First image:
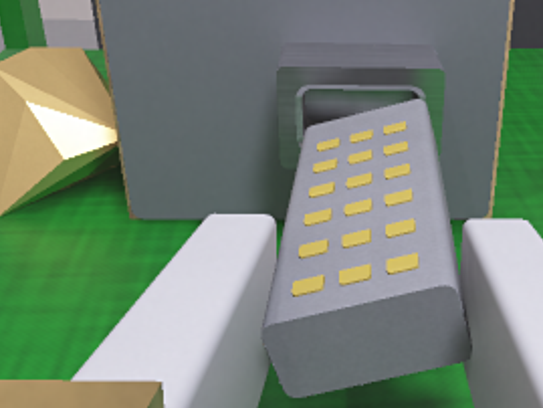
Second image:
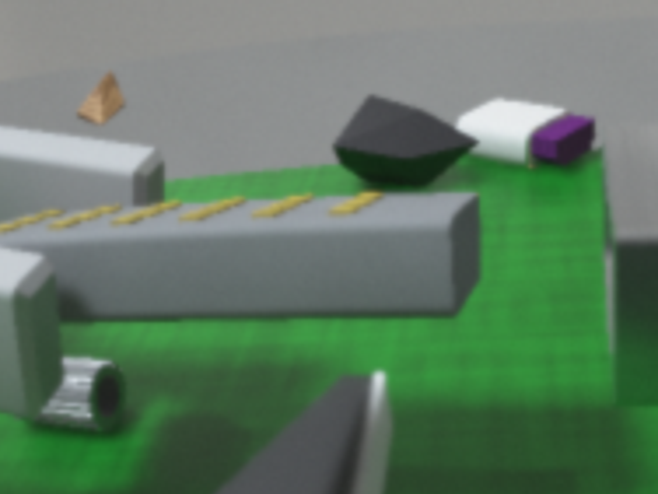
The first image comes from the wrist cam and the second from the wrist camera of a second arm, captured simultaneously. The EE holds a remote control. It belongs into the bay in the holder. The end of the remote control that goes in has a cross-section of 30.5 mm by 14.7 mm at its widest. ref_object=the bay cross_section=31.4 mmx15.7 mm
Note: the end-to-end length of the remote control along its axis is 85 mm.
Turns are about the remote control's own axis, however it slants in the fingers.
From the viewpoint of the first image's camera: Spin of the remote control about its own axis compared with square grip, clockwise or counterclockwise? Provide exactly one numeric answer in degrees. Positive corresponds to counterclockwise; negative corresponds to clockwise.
+16
